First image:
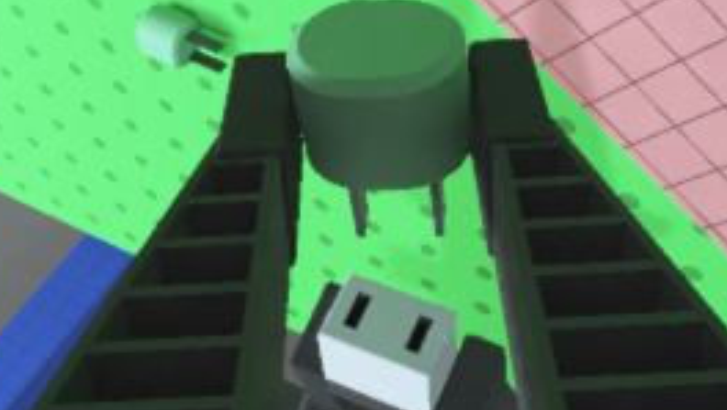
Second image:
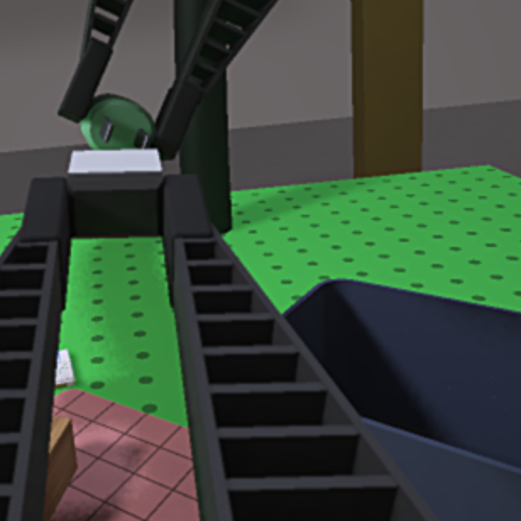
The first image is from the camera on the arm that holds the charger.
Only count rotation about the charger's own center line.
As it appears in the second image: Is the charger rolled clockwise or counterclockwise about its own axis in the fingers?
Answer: counterclockwise

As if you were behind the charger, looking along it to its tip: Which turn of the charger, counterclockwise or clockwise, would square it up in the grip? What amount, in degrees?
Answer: counterclockwise, 6°
